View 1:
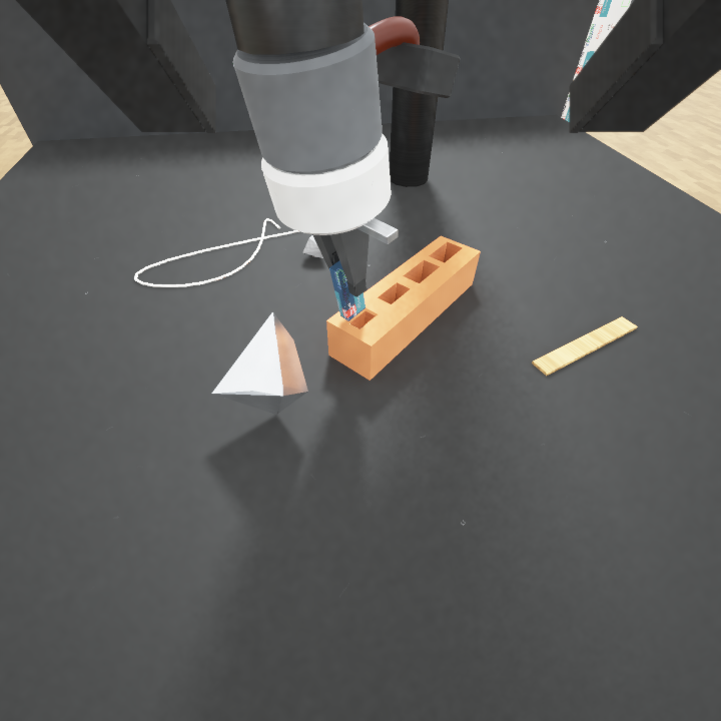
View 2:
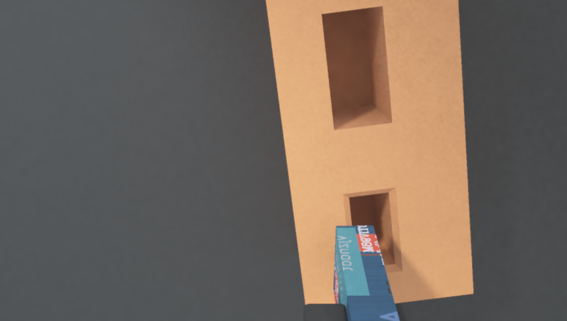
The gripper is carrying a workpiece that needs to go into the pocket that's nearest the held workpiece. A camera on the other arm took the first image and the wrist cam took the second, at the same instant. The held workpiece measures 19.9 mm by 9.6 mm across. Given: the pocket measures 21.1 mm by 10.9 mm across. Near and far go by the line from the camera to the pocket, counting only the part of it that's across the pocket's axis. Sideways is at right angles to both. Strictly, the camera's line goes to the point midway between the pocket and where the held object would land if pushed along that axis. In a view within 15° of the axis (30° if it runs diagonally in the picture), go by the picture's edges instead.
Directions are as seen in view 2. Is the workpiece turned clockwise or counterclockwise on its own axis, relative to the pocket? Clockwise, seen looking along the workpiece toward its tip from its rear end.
clockwise

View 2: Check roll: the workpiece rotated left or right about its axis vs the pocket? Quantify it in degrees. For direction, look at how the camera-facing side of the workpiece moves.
right, 7.2 degrees

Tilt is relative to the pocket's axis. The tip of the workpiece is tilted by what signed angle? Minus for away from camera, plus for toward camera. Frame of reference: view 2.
+8.9°

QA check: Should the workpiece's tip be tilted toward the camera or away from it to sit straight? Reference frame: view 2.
The tip should be tilted 8.9° away from the camera.

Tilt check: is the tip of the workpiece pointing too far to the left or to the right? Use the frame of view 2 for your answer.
right

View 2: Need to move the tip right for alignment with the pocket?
yes

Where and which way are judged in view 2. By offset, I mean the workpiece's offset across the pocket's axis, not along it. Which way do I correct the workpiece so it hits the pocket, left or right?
right

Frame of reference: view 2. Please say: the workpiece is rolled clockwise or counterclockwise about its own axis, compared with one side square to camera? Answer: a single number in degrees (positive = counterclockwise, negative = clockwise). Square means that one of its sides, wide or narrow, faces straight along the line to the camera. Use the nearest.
-12.0

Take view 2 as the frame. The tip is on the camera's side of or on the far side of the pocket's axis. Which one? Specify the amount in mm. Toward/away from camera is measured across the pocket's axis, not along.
far side, 2.2 mm

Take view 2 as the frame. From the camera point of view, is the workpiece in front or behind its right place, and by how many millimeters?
Behind, 2.2 mm
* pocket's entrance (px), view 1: (362, 318)
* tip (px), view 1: (353, 312)
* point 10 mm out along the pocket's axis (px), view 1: (362, 308)
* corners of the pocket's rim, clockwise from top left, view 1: (349, 321), (365, 309), (375, 314), (359, 327)
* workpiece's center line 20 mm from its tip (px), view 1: (349, 294)
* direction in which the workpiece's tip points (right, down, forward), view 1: [0.12, 0.60, 0.79]
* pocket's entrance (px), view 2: (373, 233)
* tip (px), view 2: (352, 258)
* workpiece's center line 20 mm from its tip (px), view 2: (362, 306)
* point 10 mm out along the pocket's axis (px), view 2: (379, 247)
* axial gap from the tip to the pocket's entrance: 5.5 mm
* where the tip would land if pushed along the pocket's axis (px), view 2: (350, 250)
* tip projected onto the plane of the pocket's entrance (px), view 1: (353, 317)
